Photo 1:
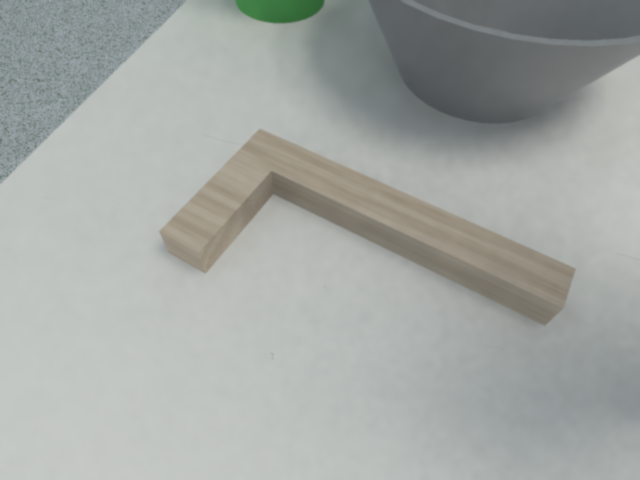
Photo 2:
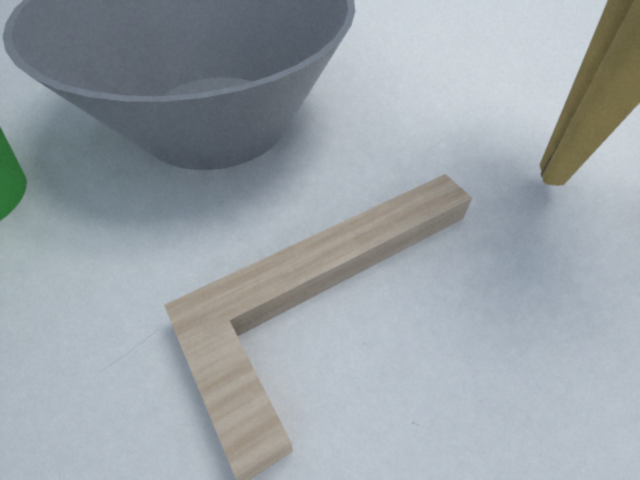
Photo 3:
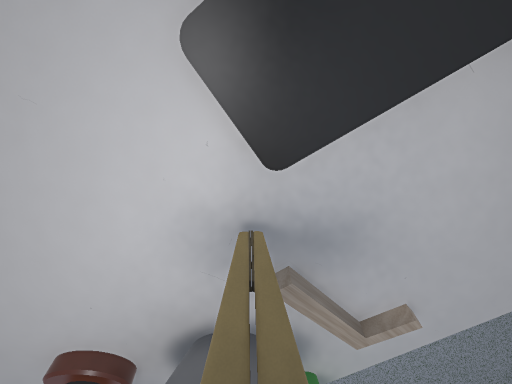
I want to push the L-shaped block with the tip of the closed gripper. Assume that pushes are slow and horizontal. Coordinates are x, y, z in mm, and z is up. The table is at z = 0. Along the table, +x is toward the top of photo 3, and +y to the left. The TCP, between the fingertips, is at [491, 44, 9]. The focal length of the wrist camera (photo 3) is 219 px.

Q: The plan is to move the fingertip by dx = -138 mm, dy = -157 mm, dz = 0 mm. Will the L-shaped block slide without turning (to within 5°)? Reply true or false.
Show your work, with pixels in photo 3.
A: The push goes from [250, 235] to [409, 330].
In photo 3, it goes mostly right.
The center of mass is at [344, 316].
The push's line passes above the center of mass.
Pushing right, above the center of mass, turns it clockwise.
Answer: false

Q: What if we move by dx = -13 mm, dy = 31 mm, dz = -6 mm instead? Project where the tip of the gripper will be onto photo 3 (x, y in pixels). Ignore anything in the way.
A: [205, 244]

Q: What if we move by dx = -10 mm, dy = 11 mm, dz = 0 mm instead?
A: [234, 247]
